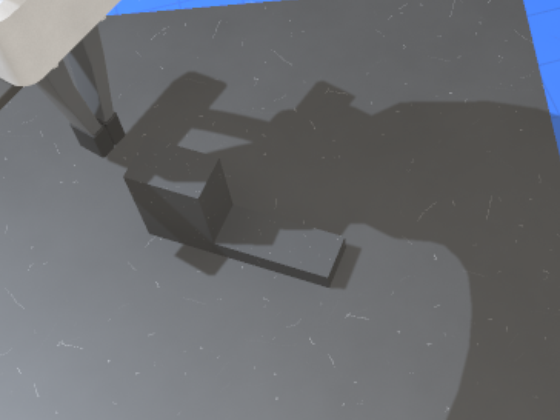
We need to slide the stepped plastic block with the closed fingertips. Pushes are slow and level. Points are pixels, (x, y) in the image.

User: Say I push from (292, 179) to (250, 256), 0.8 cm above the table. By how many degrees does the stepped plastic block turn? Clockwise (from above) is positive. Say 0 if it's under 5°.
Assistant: 41
